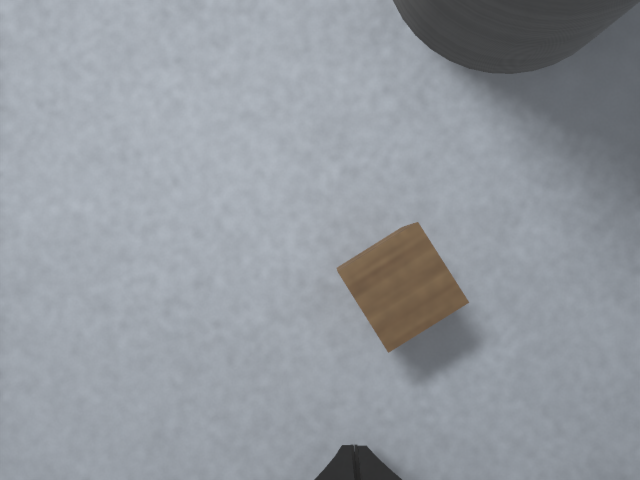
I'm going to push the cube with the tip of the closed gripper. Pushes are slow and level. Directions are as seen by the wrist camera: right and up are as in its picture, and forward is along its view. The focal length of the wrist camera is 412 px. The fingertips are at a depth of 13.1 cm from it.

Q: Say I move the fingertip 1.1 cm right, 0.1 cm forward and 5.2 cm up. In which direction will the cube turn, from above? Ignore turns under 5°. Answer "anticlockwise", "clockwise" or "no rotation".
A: no rotation
